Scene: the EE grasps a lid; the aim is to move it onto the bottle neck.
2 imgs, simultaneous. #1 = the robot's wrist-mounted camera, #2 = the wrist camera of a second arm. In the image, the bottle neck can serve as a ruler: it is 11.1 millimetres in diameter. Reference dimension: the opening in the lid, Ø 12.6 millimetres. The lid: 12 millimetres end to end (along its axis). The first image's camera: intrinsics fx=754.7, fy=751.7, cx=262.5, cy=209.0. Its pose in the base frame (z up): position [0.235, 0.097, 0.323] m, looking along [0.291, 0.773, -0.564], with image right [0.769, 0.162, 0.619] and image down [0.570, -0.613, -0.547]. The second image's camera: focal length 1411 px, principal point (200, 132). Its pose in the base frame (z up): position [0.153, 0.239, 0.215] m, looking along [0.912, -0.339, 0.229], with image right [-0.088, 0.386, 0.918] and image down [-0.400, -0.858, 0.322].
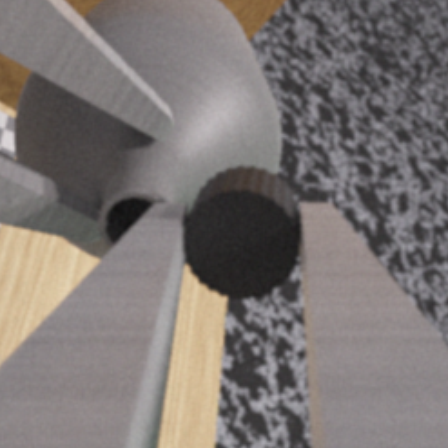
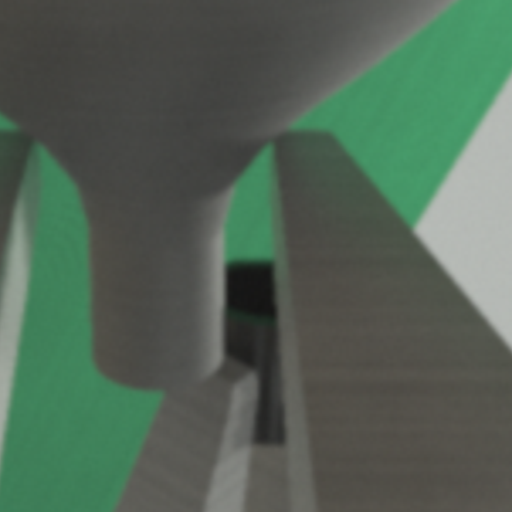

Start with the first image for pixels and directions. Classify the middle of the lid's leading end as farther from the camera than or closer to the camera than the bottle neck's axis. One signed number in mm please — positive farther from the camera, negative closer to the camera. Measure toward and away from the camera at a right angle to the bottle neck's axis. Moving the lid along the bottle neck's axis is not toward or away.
-1.9

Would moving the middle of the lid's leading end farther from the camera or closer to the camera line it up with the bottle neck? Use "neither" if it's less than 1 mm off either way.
Farther

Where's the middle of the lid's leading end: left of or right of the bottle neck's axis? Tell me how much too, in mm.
Right, 16.8 mm

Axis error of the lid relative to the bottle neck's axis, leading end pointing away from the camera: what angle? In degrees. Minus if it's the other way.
2

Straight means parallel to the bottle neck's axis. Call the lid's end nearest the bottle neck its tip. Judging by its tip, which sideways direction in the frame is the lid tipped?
Right

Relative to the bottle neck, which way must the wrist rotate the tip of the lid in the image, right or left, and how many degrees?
Left, 8 degrees

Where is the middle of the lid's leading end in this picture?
(246, 217)

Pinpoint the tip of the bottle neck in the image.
(135, 225)

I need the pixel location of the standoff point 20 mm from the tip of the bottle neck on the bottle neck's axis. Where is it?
(123, 284)

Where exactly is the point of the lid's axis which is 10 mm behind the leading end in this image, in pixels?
(241, 241)

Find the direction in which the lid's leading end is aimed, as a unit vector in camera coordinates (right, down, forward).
[0.04, -0.33, 0.94]

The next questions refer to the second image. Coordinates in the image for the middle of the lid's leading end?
(273, 290)

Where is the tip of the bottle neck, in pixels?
(157, 355)

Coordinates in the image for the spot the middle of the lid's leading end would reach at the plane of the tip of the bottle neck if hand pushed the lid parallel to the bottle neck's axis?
(273, 279)

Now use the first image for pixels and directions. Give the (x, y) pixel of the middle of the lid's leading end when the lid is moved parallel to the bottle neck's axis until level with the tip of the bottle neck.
(245, 214)

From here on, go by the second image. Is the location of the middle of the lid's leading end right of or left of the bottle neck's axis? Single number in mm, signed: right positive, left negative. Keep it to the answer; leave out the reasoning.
10.3

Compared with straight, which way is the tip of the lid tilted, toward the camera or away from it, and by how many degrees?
Away from the camera, 7°

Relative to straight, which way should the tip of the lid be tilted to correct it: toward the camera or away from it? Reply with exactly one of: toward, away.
toward
